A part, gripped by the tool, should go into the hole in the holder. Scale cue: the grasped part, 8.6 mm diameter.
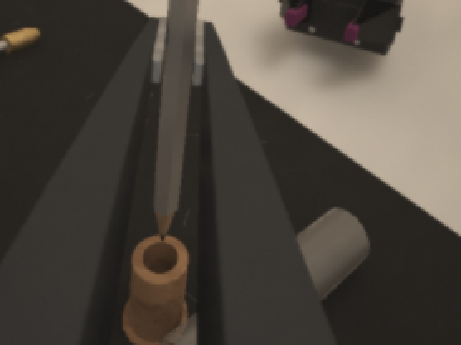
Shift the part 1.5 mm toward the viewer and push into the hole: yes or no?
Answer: Yes. It's already straight, so go ahead.
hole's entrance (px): (160, 257)
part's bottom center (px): (162, 240)
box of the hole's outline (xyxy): [142, 242, 178, 273]
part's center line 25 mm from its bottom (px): (167, 180)
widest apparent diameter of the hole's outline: 36 px
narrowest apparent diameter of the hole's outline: 31 px
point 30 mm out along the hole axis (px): (166, 186)
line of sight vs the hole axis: 40°
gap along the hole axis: 5.8 mm
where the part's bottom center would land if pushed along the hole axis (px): (161, 253)
